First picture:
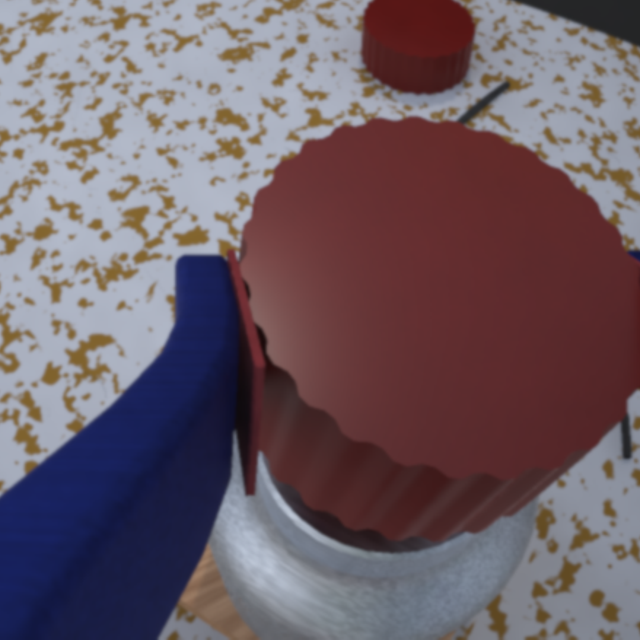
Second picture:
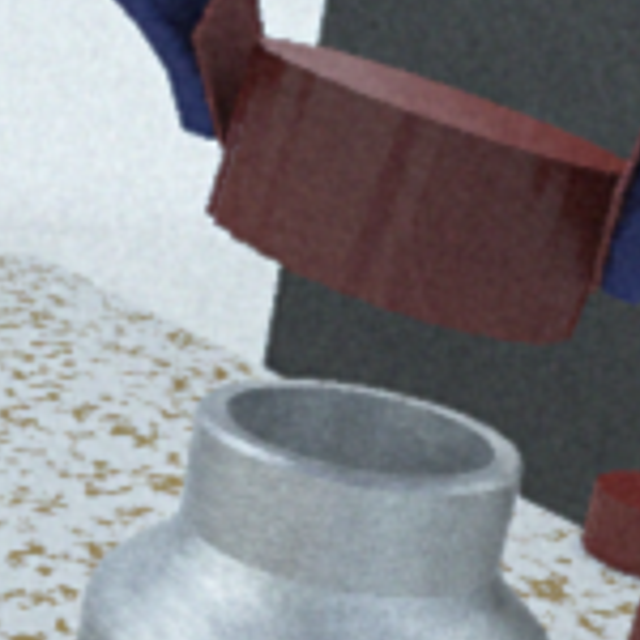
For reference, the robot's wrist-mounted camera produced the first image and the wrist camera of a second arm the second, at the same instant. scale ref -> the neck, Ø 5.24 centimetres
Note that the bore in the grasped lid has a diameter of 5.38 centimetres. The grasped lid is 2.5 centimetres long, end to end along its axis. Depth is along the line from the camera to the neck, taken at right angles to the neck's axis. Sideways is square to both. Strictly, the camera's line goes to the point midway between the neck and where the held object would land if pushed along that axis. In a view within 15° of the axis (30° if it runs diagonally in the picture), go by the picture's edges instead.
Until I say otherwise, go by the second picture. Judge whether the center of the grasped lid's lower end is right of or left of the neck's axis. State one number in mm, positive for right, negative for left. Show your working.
Leading end at (389, 268), neck at (360, 428)
Gap along the axis ≈ 25.2 mm
Pushed straight on, it lands at (358, 427)
Its miss has a component of 2.5 px left
Scale that way ≈ 6.38 px/mm
Offset = 2.5 / 6.38 = 0.4 mm
Answer: -0.4

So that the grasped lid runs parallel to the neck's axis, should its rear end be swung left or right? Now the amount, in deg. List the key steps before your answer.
Leading end at (389, 268)
20 mm back along its center line: (435, 136)
If it were straight, that would be at (416, 131)
The difference has a component of 20.1 px right
At about 6.87 px/mm, that's 20.1 / 6.87 = 2.9 mm
Its rear end leans asin(2.9 / 20) = 8° that way, so its leading end points left
Answer: left, 8°
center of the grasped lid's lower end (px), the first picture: (409, 362)
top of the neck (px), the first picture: (392, 421)
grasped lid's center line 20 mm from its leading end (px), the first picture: (448, 290)
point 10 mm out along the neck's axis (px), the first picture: (399, 400)
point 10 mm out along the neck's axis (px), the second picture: (373, 366)
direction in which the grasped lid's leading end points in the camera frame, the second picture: [-0.30, 0.86, 0.41]
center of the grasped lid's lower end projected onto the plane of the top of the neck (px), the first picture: (390, 422)
